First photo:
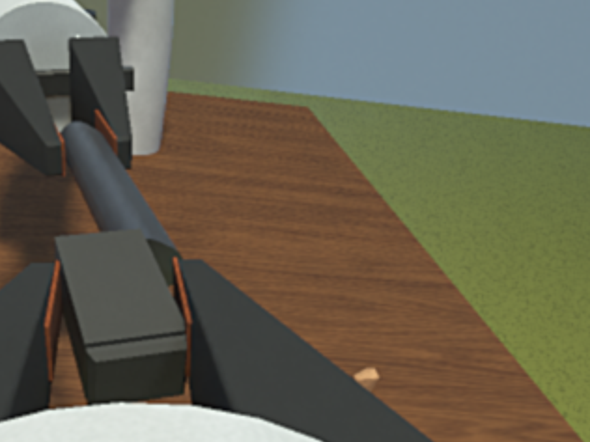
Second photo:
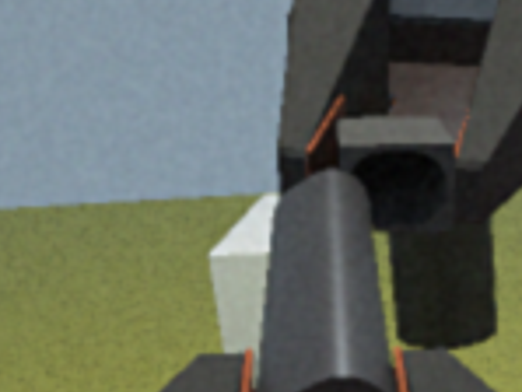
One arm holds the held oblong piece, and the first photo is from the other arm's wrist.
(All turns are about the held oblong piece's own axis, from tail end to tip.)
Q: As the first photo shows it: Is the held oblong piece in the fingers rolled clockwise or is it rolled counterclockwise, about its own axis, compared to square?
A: clockwise

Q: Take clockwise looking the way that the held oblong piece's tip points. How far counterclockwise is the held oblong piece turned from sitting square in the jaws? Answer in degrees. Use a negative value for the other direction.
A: 31

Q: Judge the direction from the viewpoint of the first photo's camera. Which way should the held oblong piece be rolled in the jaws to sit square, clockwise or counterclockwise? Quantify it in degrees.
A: 31° counterclockwise
